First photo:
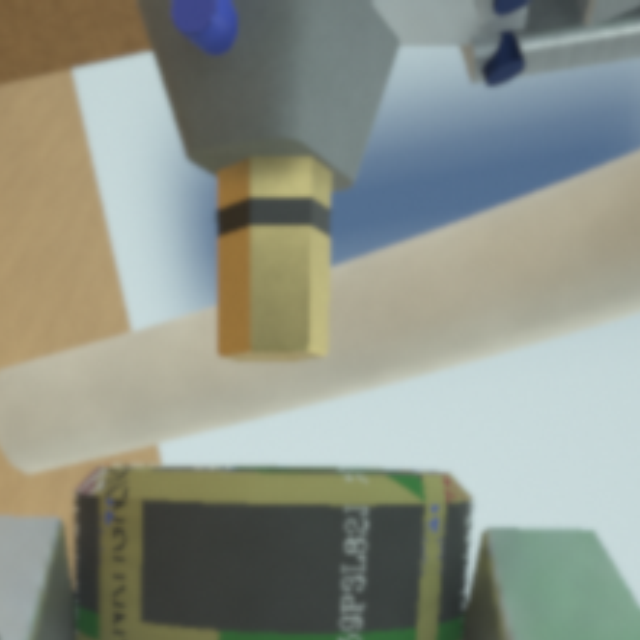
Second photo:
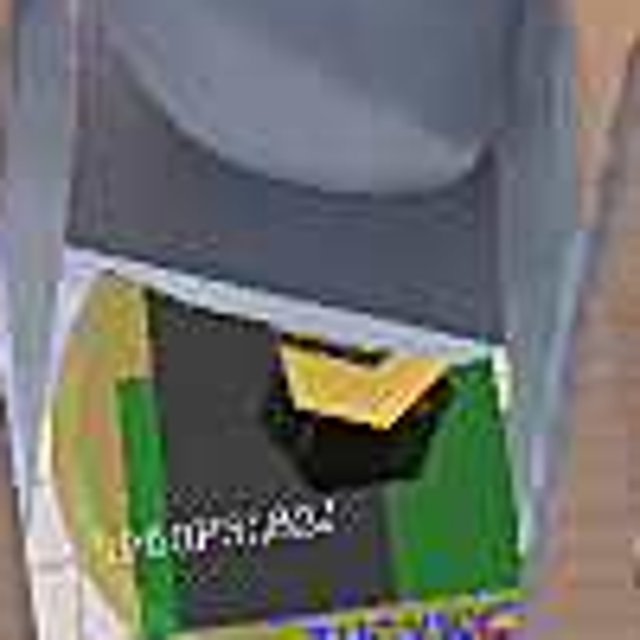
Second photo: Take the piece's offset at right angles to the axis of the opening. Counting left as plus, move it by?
1.4 mm

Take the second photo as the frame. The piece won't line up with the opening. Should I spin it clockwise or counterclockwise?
Spin it 22° counterclockwise.

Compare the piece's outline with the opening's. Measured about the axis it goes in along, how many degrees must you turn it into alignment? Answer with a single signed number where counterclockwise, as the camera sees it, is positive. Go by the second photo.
+22 degrees

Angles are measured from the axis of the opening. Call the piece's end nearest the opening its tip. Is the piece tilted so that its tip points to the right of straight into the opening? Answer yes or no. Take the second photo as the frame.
no

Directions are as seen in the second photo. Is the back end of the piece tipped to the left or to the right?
right

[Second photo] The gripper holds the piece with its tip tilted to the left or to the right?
The tip is tilted to the left.
